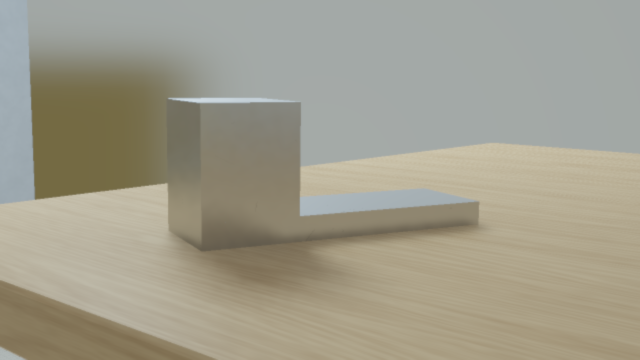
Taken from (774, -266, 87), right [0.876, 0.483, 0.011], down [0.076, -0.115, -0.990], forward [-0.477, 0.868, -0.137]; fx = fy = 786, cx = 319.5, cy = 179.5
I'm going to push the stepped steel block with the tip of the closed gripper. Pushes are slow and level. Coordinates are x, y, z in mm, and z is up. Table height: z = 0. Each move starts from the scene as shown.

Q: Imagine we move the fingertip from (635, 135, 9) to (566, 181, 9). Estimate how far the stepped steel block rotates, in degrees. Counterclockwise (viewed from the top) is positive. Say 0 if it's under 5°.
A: 36

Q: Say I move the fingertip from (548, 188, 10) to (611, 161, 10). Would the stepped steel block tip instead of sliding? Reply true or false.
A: false

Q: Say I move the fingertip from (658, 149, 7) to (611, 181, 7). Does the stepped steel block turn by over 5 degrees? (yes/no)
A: yes
